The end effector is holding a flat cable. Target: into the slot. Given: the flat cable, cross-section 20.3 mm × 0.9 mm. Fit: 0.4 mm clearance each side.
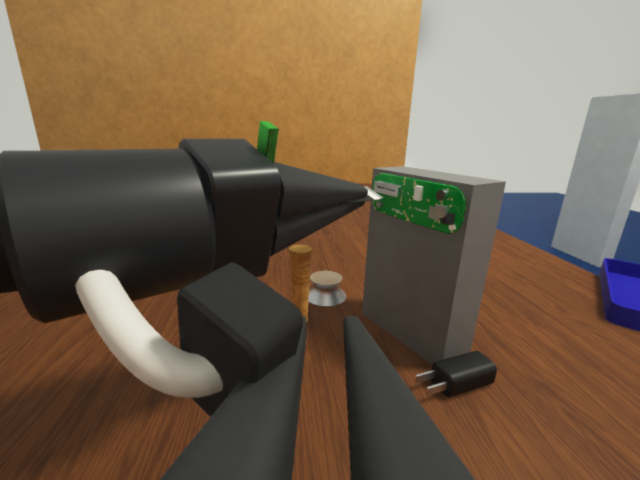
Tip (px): (374, 192)
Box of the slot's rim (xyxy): [377, 185, 394, 191]
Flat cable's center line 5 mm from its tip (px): (370, 193)
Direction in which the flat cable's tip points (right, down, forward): [0.79, -0.18, 0.59]
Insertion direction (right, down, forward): [0.83, -0.16, 0.53]
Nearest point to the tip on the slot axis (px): (372, 190)
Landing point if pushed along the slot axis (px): (387, 191)

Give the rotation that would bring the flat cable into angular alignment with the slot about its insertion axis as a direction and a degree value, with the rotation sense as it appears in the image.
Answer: anticlockwise 18 deg

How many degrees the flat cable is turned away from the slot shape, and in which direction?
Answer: 18° clockwise

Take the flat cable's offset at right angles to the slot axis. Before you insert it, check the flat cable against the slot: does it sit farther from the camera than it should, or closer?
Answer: Closer

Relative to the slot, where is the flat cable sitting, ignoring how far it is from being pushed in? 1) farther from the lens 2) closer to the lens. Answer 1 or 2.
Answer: 2

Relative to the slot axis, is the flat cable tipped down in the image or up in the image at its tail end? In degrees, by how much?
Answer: 1 deg down
